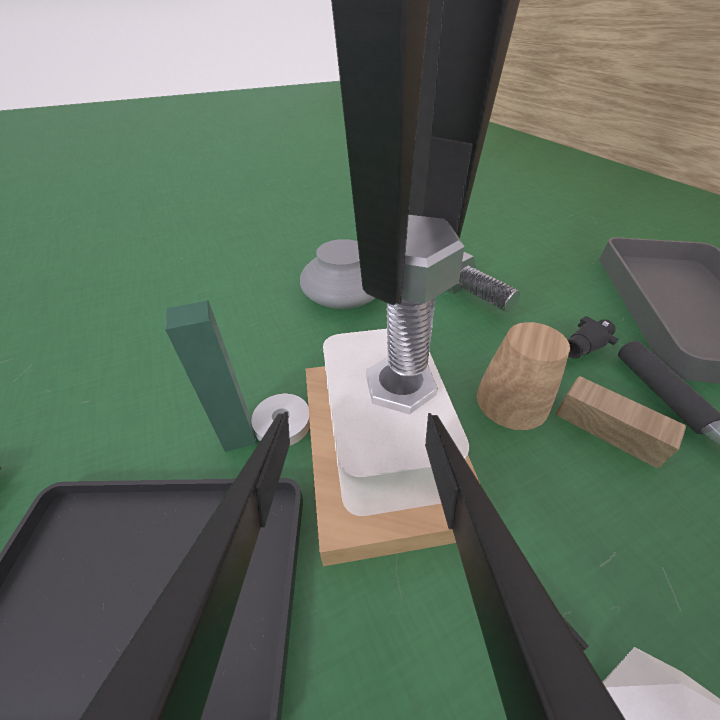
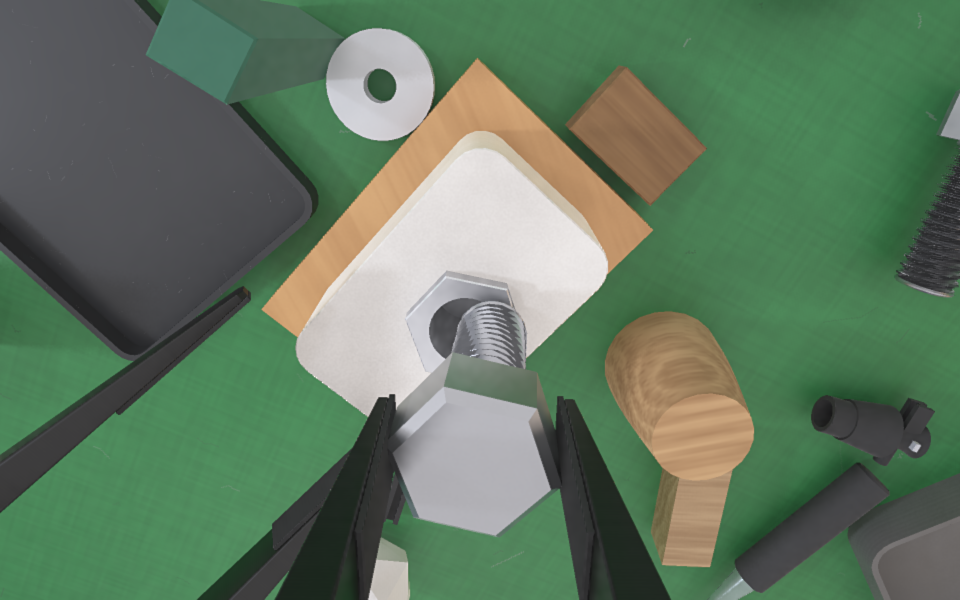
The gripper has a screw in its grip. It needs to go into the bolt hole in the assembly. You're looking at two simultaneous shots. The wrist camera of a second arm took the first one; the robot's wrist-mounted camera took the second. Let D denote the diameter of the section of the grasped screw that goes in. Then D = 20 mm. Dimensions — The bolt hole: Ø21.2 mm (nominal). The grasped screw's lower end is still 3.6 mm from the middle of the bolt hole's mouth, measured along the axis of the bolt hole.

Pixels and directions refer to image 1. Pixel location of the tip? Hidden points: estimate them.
[407, 362]
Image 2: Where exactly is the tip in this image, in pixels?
[492, 331]
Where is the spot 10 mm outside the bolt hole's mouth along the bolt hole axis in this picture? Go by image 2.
[464, 346]
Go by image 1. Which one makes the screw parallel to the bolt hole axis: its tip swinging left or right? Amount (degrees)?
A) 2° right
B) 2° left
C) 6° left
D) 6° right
B
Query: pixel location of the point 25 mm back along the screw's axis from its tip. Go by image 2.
[486, 371]
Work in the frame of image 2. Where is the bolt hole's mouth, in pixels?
[465, 331]
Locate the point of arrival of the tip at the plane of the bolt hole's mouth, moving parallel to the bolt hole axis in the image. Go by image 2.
[492, 326]
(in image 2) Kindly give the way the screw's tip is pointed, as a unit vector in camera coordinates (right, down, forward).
[0.08, -0.36, 0.93]
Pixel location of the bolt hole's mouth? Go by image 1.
[401, 378]
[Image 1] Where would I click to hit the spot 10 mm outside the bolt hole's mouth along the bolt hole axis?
[402, 363]
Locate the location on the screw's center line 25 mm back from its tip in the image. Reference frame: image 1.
[409, 323]
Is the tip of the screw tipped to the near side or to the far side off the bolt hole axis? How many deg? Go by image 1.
4° to the far side
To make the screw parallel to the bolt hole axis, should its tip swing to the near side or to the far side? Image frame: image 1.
near side
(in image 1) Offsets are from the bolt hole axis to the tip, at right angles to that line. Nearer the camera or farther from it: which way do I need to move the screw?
Nearer the camera.
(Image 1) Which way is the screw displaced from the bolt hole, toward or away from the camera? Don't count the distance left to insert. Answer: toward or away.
away
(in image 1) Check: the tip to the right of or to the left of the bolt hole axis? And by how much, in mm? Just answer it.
2.4 mm right
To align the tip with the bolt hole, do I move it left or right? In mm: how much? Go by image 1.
2.4 mm left
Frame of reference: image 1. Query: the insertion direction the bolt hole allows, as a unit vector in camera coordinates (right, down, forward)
[0.01, 0.72, 0.70]
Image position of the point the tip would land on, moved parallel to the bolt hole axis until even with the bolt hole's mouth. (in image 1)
[407, 367]
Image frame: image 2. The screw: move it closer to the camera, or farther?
Farther
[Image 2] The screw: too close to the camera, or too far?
Too close
